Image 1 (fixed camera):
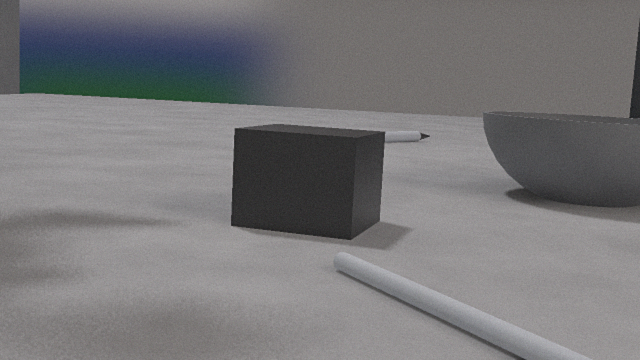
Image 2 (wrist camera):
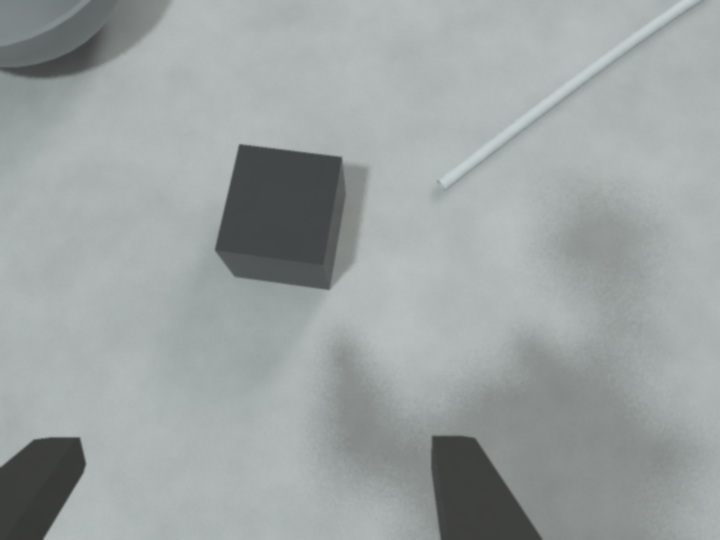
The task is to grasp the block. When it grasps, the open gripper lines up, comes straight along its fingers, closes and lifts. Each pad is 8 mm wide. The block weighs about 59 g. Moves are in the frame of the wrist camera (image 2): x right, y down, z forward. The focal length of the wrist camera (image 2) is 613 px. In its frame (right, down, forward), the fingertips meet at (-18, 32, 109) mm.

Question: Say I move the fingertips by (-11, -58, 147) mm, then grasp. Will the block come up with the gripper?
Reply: Yes
